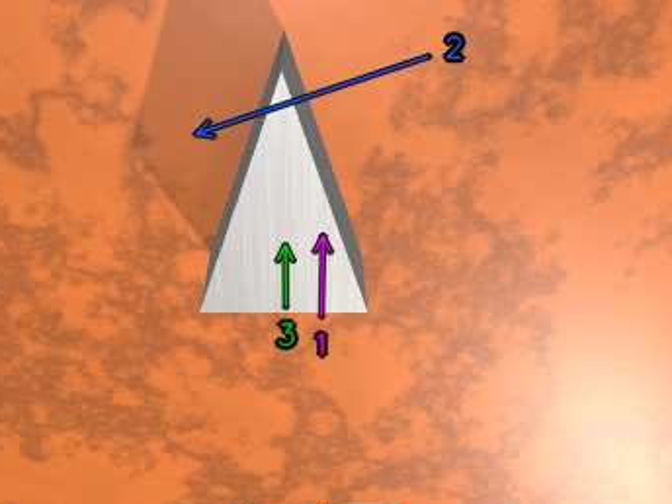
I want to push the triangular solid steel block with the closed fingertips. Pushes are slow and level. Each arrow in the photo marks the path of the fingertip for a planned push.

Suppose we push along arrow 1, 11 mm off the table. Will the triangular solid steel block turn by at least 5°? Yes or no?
Yes
